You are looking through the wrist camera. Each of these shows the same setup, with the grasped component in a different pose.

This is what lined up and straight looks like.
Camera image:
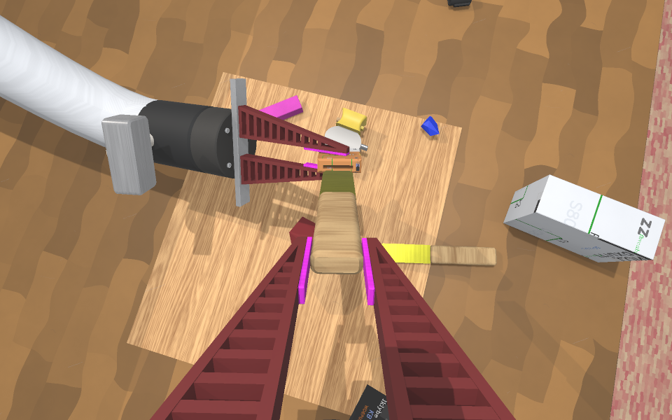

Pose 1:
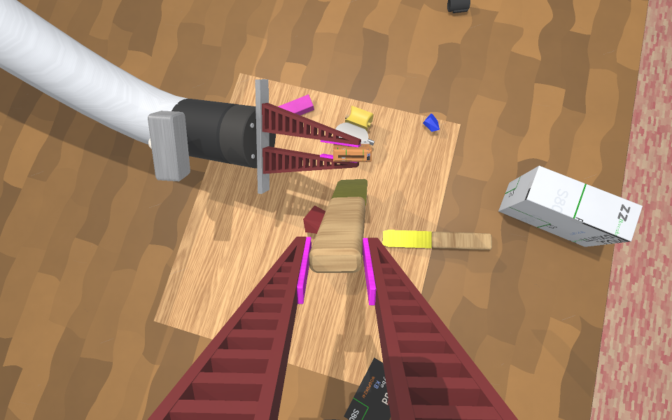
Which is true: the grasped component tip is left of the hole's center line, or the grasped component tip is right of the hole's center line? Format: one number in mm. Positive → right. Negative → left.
-0.2
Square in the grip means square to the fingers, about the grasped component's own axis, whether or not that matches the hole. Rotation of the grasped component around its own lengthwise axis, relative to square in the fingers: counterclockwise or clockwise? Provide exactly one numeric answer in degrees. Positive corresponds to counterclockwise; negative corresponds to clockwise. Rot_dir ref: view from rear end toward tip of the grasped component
4

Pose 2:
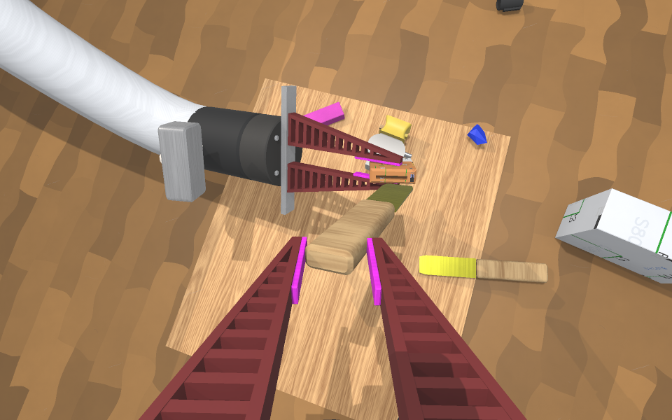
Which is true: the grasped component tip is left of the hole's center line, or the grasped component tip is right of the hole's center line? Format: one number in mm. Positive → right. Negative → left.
4.8
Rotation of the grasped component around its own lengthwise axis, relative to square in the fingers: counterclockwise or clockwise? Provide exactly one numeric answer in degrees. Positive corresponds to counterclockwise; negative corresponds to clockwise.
-1

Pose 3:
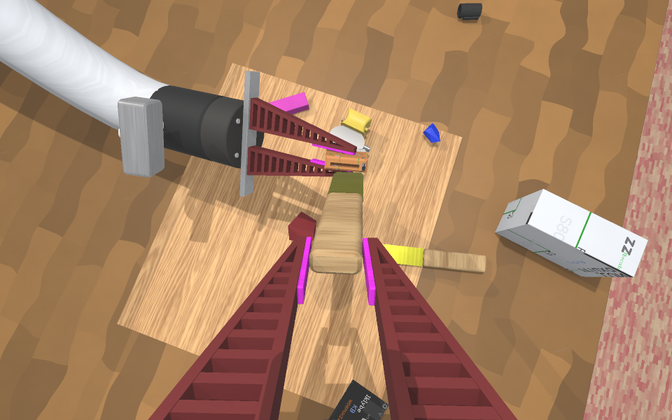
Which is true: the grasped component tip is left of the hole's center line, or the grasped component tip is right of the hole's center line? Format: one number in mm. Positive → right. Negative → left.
3.0
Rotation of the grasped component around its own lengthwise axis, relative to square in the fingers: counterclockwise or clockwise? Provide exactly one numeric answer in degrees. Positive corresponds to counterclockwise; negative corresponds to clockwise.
0
